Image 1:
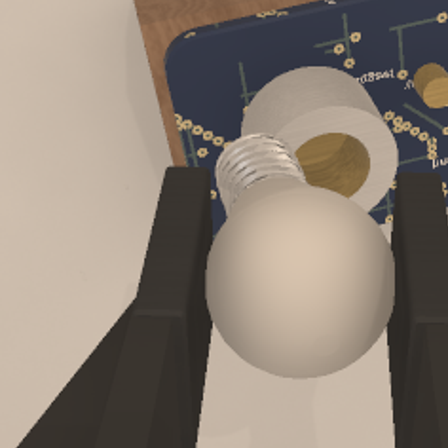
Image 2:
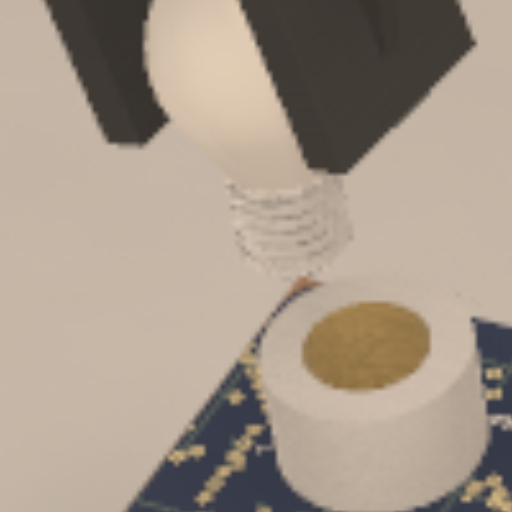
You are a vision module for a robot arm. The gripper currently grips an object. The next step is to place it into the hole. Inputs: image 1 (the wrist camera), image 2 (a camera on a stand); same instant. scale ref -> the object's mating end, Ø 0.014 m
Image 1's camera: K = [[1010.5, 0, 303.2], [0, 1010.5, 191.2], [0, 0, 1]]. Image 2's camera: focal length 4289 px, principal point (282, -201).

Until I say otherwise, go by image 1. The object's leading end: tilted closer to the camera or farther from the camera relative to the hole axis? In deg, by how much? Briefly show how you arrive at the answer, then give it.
If it were straight, the object would be seen about 35° from end-on
It's seen about 35° from end-on
Its rear end leans 35 - 35 = 0°
Answer: 0°
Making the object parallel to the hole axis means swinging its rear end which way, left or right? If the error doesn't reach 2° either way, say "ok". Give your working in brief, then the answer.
Leading end at (254, 166)
30 mm back along its center line: (299, 279)
If it were straight, that would be at (296, 279)
The difference has a component of 3.1 px right
At about 7.04 px/mm, that's 3.1 / 7.04 = 0.4 mm
Its rear end leans asin(0.4 / 30) = 1° that way, so its leading end points left
Answer: ok
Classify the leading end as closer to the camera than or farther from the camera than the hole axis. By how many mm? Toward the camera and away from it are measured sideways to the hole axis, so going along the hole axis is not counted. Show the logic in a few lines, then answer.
Image 1: leading end at (254, 166), hole at (328, 170)
Image 2: leading end at (294, 242), hole at (366, 346)
Let g be the gap along the axis, d the offset away from image 1's camera, and s the offset to the right in image 1
s ≈ -11.4 mm
In image 1 it looks -5.8 mm out along the axis: 0.59 g + 0.8 d + 0.04 s = -5.8
In image 2 it looks 13.6 mm out along the axis: 0.75 g - 0.61 d - 0.26 s = 13.6
Solving: g = 5.5 mm, d = -10.7 mm
Answer: 10.7 mm closer
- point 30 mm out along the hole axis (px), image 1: (378, 275)
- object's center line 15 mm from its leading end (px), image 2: (278, 147)
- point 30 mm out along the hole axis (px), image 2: (332, 151)
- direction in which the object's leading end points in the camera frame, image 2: [0.13, 0.81, 0.57]
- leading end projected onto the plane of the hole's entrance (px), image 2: (301, 276)
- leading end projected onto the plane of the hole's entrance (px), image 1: (248, 149)
